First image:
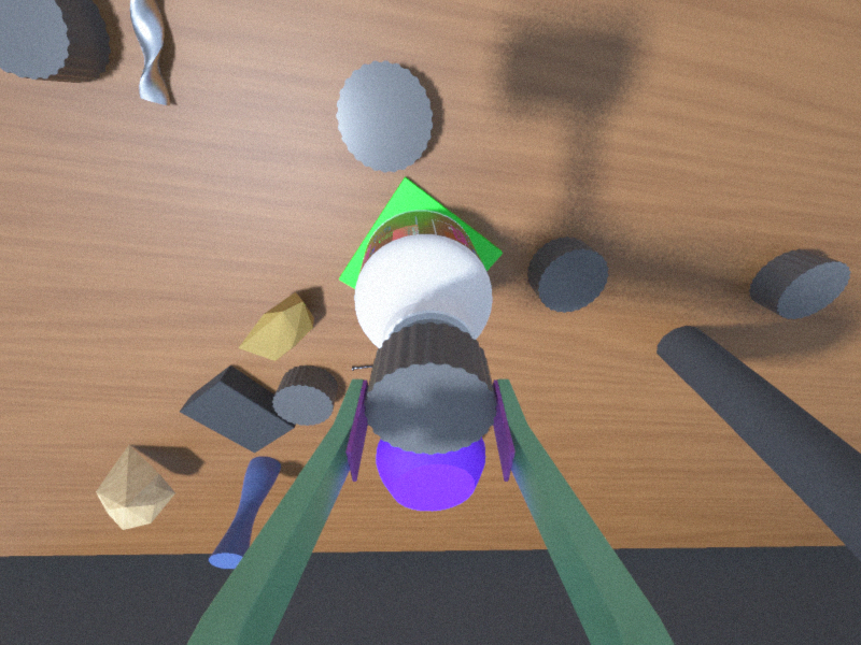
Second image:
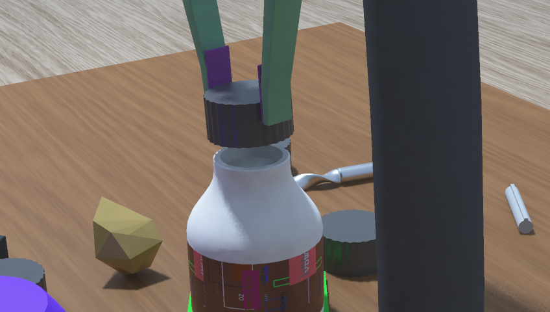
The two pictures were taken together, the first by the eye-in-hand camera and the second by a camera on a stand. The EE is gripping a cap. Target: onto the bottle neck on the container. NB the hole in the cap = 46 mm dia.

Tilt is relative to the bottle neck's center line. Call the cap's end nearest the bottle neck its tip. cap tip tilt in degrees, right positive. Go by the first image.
4

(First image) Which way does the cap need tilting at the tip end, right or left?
Left

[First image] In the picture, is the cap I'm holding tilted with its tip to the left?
No
